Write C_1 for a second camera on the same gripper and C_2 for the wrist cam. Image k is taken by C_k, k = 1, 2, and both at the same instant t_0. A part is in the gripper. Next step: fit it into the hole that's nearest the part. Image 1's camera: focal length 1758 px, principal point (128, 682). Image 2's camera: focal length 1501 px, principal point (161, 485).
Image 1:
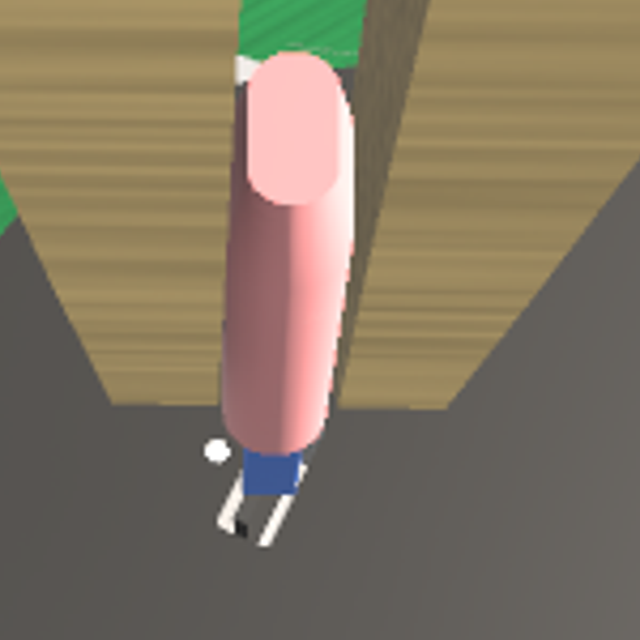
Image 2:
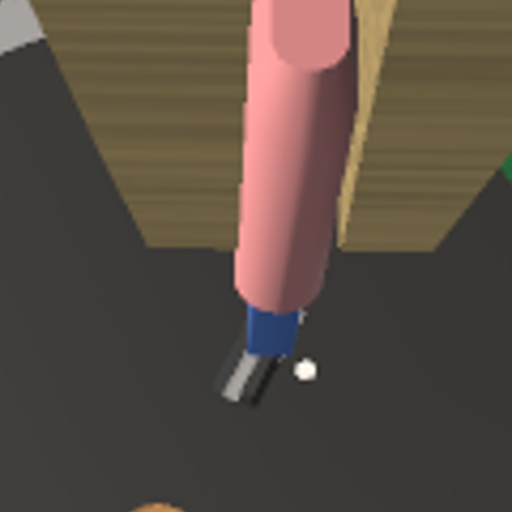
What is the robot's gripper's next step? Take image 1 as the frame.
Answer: Tilt the part's tail end 2° to the left, pivoting on its tip. Turn it 24° clockwise, as seen from its tail end. Then push it straight in.
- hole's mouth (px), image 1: (271, 475)
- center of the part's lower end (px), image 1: (269, 428)
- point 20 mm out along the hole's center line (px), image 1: (268, 386)
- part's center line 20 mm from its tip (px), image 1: (278, 321)
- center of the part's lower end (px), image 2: (270, 300)
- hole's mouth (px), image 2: (258, 350)
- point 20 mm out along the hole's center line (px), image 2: (279, 257)
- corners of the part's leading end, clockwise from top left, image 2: (247, 245), (293, 246), (293, 357), (246, 356)
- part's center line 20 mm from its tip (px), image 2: (284, 195)
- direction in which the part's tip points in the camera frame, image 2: [0.01, 0.33, 0.94]
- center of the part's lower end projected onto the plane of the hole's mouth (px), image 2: (259, 350)
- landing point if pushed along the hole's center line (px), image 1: (271, 475)
